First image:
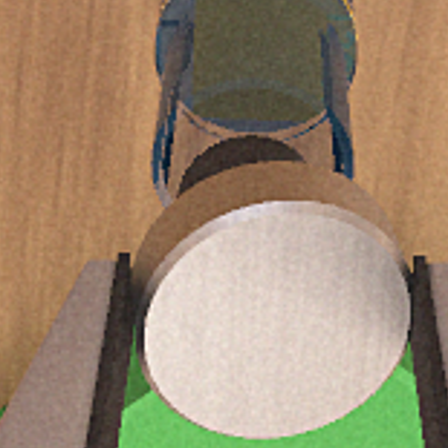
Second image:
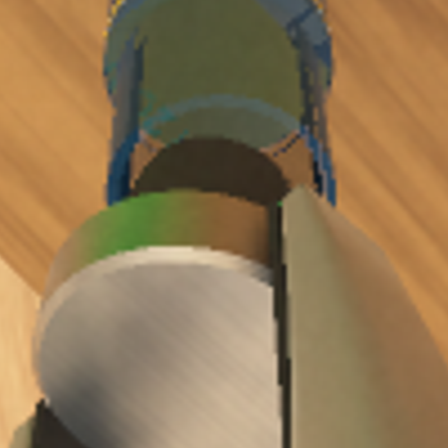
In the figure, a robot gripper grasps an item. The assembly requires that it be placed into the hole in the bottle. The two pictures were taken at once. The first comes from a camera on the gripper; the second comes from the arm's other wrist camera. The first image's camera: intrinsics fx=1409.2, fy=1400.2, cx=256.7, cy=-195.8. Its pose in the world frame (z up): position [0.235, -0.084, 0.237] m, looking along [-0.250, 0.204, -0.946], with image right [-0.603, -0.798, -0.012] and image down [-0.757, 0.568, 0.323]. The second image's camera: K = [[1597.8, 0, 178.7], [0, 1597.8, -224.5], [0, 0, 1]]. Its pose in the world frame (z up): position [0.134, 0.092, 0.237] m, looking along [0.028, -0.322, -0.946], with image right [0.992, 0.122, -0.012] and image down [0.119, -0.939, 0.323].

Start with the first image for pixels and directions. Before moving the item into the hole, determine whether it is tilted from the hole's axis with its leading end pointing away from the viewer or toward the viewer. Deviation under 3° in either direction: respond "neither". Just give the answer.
neither
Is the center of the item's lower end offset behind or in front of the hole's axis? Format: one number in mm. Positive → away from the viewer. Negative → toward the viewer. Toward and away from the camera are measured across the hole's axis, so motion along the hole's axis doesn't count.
+2.0
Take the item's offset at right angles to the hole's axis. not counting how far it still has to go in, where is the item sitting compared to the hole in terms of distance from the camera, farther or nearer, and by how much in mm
farther, 2.0 mm
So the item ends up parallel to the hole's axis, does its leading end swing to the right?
Yes
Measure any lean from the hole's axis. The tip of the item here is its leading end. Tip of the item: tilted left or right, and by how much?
Left by 9°
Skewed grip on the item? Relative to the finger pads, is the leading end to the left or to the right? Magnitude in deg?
9° left
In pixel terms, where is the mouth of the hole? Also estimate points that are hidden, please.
(252, 167)
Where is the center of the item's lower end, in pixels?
(245, 195)
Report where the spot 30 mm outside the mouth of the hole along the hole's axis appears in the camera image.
(248, 313)
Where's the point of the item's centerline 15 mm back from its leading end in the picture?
(262, 264)
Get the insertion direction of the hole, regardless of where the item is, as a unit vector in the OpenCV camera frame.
[0.01, -0.32, 0.95]
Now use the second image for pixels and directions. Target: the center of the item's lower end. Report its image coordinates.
(214, 199)
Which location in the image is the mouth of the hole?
(221, 196)
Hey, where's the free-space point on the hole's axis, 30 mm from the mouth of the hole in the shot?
(224, 364)
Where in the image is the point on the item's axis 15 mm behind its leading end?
(201, 292)
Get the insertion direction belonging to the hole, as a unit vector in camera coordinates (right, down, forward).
[0.01, -0.32, 0.95]
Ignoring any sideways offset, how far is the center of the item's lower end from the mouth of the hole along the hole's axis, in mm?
3.7 mm
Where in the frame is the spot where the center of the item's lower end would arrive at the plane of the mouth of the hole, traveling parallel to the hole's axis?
(214, 181)
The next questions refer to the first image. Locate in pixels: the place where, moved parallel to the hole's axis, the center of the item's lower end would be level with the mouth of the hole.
(246, 179)
